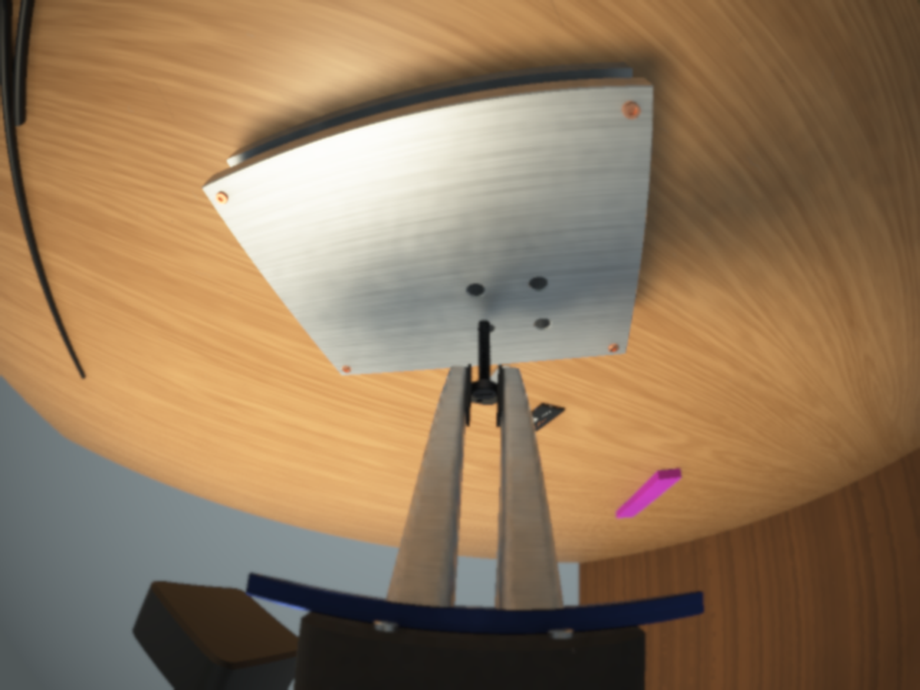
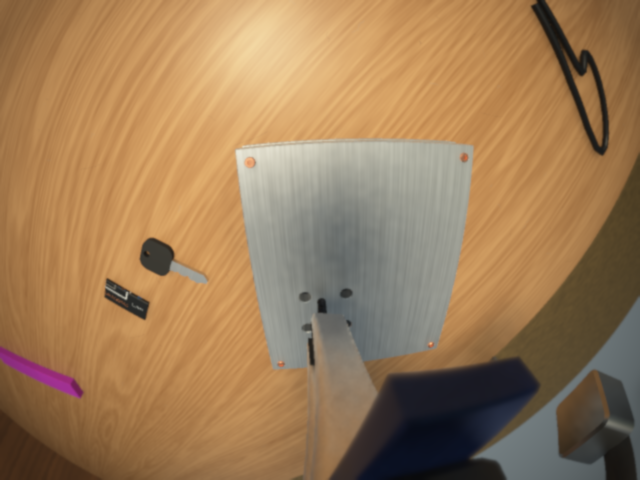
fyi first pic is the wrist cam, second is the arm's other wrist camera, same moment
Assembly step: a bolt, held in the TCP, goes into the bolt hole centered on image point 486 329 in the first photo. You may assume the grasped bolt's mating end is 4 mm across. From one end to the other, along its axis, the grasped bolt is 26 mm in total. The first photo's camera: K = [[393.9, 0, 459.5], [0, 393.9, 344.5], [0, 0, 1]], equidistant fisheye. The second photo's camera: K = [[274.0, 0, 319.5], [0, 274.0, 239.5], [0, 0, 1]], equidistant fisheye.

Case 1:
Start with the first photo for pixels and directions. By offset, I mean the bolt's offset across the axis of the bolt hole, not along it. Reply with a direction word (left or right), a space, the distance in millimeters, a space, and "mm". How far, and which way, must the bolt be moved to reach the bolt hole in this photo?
right 0.9 mm
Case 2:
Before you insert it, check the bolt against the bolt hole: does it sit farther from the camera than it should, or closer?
Closer
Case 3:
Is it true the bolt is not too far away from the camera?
Yes
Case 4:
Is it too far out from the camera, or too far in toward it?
Too far in toward the camera, 7.2 mm.
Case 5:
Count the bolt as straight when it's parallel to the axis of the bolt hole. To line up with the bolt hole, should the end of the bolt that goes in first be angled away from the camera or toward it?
away
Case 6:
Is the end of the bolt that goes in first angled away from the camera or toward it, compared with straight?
toward
